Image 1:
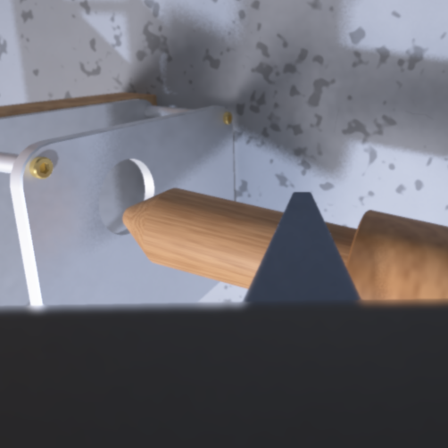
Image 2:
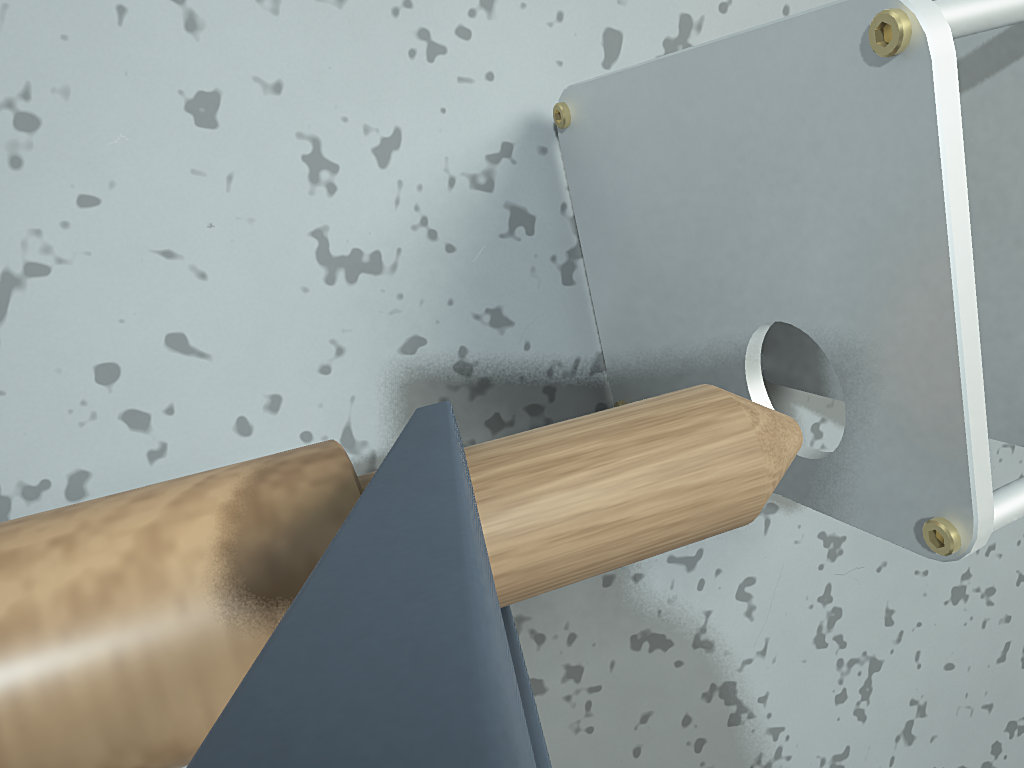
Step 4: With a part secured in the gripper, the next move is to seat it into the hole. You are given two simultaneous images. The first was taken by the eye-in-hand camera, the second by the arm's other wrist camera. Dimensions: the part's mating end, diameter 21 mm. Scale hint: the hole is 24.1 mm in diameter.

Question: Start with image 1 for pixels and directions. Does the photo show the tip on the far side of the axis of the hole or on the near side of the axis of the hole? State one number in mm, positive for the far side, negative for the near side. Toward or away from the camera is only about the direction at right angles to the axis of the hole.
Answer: -12.4

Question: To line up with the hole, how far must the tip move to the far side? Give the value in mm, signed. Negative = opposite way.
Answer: +12.4

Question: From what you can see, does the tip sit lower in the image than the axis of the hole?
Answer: Yes

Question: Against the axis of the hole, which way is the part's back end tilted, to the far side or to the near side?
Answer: Far side

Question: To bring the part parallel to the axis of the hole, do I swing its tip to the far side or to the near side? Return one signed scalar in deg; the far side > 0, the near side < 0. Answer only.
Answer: +3

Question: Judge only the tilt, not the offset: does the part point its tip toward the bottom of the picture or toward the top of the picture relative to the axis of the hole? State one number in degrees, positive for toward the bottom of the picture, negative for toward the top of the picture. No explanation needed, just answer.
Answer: -4

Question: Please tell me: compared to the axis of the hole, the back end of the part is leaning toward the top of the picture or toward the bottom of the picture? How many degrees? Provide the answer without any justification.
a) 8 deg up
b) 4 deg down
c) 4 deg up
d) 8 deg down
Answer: b
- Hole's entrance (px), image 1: (128,196)
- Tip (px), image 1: (129,215)
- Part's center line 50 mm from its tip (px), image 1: (297,258)
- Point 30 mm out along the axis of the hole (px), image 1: (212,210)
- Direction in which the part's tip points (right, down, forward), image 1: [-0.95, -0.20, 0.24]
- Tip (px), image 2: (790,433)
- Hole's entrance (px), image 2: (791,390)
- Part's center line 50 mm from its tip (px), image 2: (476,528)
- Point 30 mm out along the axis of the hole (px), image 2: (639,450)
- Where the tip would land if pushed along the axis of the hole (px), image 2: (852,408)
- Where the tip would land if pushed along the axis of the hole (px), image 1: (95,209)
